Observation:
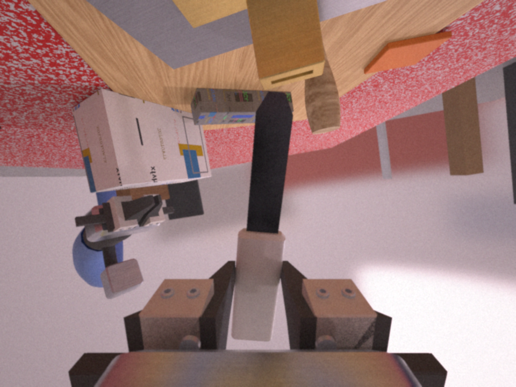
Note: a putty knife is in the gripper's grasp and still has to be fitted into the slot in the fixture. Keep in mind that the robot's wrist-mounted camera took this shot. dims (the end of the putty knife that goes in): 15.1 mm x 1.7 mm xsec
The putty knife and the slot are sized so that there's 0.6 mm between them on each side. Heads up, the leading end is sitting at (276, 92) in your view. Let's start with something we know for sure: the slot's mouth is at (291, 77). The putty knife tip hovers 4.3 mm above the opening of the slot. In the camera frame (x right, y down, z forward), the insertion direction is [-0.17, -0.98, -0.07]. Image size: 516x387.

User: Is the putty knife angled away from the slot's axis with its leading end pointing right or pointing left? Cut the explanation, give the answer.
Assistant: Right

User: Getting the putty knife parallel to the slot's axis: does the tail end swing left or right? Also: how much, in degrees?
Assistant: Right, 16 degrees

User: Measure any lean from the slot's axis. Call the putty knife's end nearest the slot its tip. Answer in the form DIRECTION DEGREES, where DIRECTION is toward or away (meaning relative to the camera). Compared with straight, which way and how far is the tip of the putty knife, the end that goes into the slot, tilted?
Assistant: toward 10

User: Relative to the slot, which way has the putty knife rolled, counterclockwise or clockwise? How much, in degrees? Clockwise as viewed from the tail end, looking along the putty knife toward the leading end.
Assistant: Clockwise, 12 degrees

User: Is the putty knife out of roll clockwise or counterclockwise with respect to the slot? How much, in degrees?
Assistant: Clockwise, 12 degrees

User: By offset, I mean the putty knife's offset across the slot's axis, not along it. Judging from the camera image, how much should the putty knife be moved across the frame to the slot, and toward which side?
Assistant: 7 mm toward the right

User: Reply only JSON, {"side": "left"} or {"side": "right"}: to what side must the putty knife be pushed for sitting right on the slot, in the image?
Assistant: {"side": "right"}

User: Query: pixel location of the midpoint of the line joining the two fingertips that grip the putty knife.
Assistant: (257, 268)

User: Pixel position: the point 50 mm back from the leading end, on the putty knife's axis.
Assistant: (264, 211)

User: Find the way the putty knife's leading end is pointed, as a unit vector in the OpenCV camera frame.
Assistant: [0.09, -0.96, -0.28]

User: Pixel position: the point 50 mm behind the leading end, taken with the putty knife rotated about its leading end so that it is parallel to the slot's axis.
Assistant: (296, 216)

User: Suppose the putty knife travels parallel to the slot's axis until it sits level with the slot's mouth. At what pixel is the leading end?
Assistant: (274, 81)
